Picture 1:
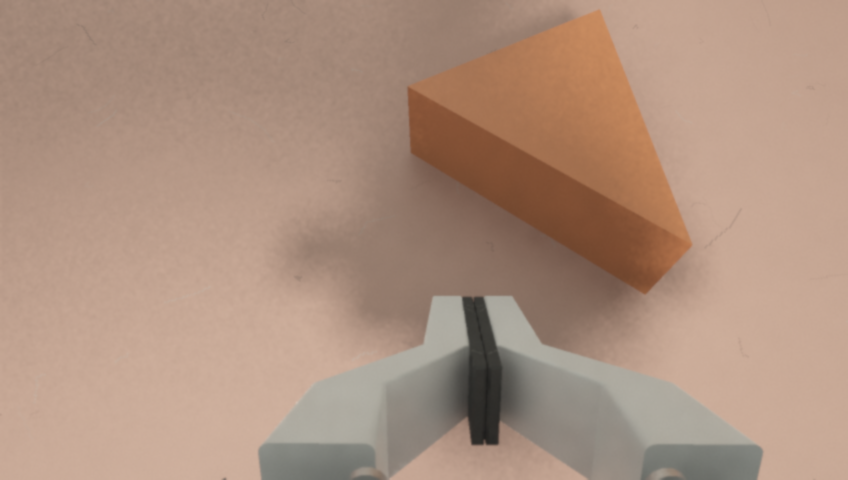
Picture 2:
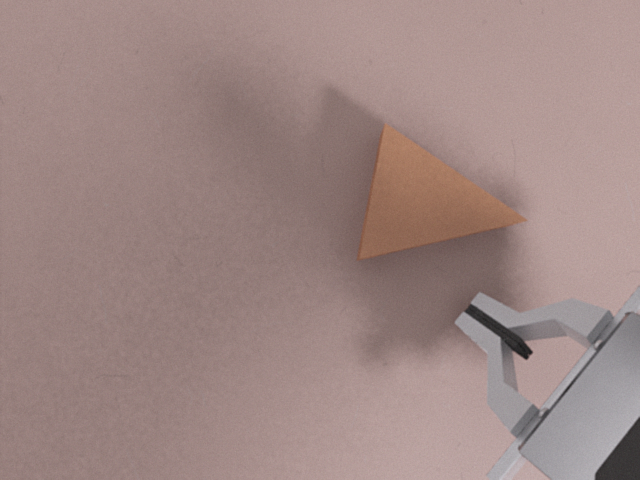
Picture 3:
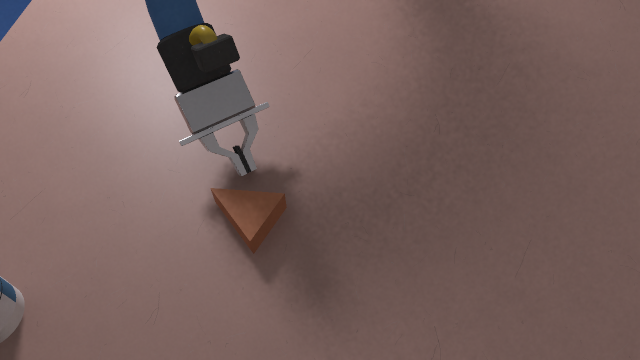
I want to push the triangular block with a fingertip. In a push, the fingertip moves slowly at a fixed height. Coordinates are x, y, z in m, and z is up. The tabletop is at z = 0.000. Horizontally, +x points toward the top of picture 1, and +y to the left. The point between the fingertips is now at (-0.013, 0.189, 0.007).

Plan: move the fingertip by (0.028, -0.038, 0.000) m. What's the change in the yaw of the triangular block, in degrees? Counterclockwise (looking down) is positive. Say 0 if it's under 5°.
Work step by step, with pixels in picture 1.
The push goes from (471, 328) to (615, 222).
In picture 1, it goes mostly right.
The center of mass is at (549, 137). Projected to the push's height, it's at (544, 151).
The push's line passes below the center of mass.
Pushing right, below the center of mass, turns it counterclockwise.
Answer: 25
